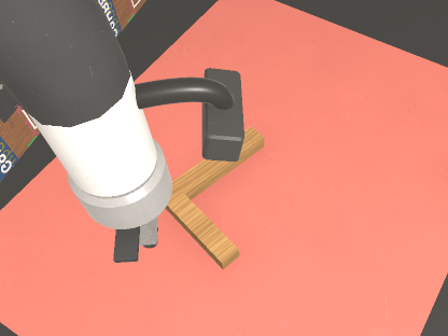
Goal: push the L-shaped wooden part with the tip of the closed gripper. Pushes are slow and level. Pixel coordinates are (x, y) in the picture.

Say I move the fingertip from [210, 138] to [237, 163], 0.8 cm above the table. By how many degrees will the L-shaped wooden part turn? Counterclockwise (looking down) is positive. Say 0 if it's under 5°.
-21
